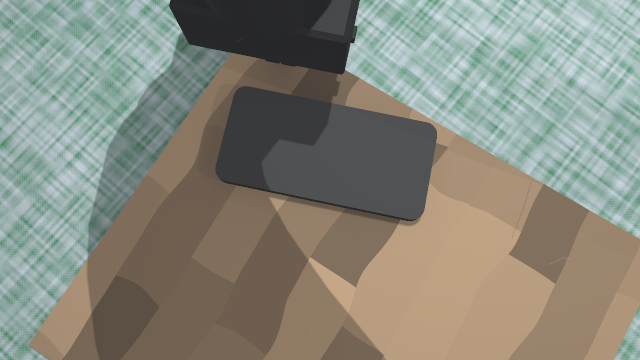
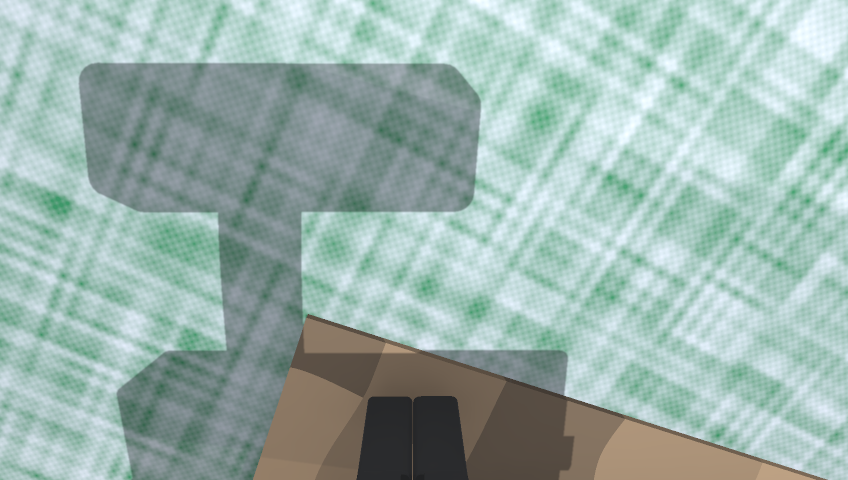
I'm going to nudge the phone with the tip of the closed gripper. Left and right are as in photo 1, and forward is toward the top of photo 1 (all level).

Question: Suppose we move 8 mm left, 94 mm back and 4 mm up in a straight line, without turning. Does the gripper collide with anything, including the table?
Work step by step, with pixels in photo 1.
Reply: Path of the gripper's tip: [282, 55] to [267, 190]
Height above the table: 4 mm to 8 mm
After 22 mm, a finger hits the phone at [274, 92].
Answer: Yes.
